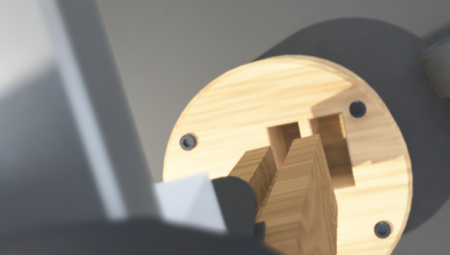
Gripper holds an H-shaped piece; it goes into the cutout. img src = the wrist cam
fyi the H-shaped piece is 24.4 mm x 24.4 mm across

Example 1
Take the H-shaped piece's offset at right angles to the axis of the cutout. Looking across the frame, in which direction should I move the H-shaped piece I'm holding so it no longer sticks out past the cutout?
To the right.
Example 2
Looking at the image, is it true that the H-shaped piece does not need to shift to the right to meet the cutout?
No
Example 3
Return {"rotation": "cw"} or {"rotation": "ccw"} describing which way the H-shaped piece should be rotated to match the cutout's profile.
{"rotation": "cw"}
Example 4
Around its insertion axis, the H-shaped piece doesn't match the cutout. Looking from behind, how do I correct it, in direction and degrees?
Clockwise by 3°
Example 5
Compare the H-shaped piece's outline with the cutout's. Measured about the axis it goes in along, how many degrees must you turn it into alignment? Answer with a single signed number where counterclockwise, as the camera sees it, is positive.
-3 degrees
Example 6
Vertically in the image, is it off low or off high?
Low
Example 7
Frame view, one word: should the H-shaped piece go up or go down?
up
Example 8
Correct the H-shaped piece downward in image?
No
